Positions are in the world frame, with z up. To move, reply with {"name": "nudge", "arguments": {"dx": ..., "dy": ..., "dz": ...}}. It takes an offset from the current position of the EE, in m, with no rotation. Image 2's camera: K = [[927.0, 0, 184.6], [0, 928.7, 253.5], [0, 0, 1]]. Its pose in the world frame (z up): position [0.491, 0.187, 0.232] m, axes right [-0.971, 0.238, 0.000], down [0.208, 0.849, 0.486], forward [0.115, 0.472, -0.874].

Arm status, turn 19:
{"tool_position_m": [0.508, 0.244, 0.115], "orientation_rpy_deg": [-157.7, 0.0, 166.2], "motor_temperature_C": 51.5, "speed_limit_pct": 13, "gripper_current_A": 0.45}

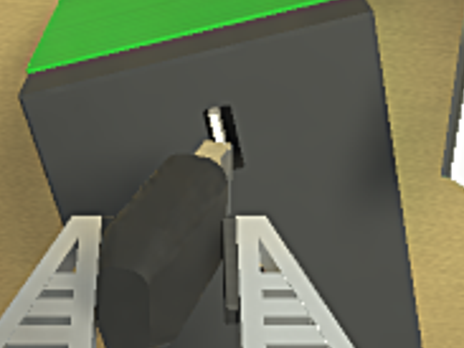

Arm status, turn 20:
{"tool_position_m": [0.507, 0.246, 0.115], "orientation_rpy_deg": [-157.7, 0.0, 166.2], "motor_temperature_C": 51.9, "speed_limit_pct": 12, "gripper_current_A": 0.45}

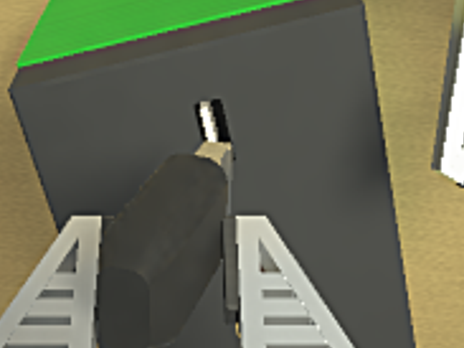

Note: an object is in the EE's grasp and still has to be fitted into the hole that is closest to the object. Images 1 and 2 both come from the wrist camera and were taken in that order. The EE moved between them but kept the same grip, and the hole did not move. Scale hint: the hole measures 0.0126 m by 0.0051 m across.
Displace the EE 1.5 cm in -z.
{"name": "nudge", "arguments": {"dx": 0.000, "dy": 0.000, "dz": -0.015}}
